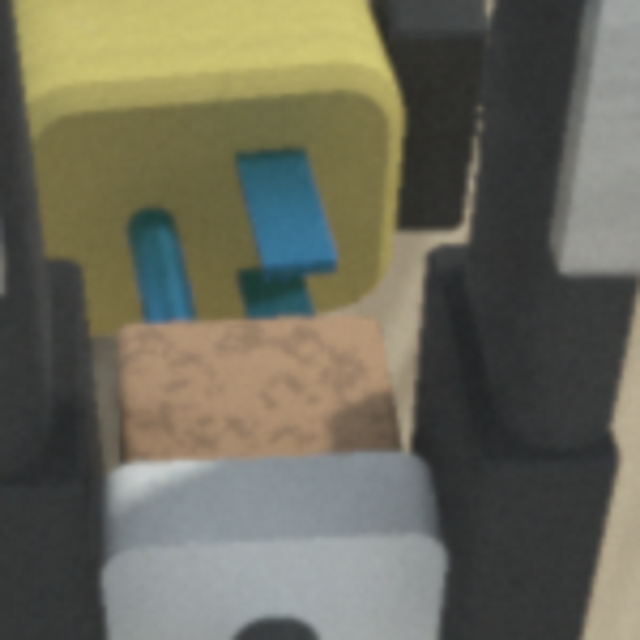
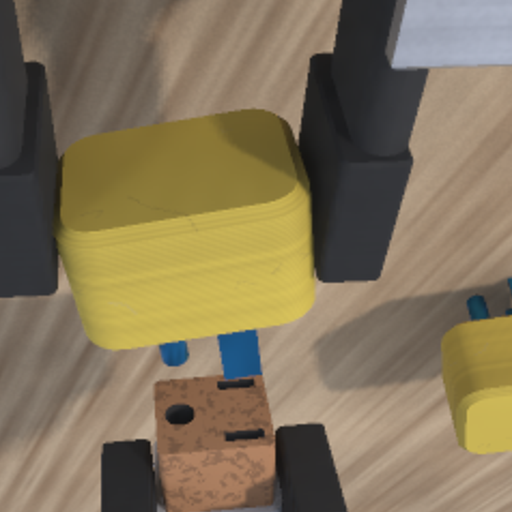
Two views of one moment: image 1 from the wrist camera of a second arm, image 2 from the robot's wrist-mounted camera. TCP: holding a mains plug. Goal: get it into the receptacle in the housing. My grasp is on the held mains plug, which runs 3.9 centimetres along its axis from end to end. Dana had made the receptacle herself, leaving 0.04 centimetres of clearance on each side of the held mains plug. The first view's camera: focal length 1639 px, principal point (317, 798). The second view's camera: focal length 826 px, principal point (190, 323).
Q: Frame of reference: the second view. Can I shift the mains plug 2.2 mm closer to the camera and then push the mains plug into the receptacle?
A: Not yet. Tilt the mains plug's back end 5° right and 4° farther from the camera, pivoting on its tip. Then make that move, and guide it straight in.
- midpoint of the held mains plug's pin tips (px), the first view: (242, 337)
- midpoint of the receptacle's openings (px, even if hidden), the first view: (250, 413)
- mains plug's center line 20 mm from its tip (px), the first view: (208, 194)
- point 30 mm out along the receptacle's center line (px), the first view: (227, 198)
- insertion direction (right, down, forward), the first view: [0.10, 0.80, -0.59]
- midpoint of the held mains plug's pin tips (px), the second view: (209, 353)
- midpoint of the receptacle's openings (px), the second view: (212, 411)
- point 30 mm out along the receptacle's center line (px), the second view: (204, 281)
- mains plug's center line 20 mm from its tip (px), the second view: (193, 266)
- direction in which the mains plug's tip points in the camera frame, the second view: [0.14, 0.70, 0.70]
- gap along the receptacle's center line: 12.5 mm
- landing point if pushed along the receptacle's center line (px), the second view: (212, 402)
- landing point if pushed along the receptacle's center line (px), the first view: (252, 433)
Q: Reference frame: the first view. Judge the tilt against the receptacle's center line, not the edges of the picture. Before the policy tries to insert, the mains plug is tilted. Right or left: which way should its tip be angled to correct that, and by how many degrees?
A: Left, 5 degrees
